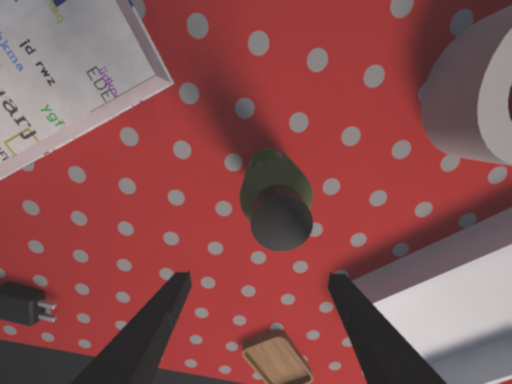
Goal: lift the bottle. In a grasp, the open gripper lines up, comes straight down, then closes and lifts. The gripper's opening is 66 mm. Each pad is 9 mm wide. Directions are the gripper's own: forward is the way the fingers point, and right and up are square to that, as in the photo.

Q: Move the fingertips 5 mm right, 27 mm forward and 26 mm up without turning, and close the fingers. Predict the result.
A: It's held firmly, and lifts cleanly.

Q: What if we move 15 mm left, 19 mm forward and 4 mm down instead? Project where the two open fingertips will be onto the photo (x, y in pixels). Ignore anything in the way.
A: (176, 260) and (290, 261)

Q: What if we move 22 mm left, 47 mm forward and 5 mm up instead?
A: (180, 223) and (275, 223)

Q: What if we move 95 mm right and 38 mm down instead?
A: (375, 338) and (501, 340)
